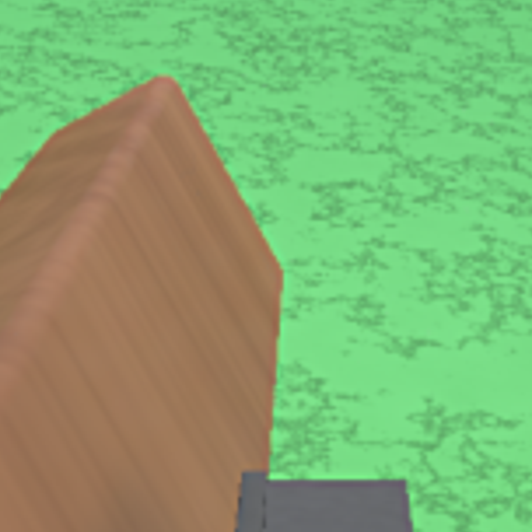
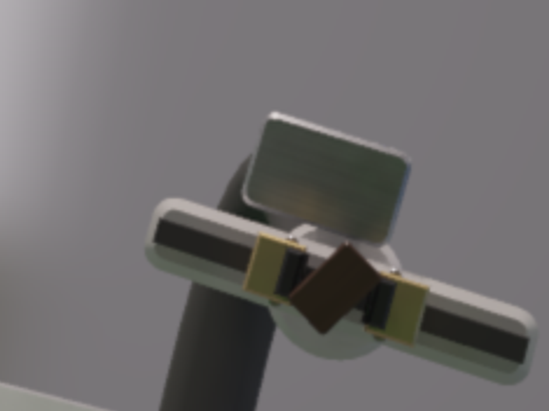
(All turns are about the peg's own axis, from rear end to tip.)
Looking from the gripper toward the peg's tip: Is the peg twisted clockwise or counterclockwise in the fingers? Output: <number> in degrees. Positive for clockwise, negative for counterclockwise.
-29
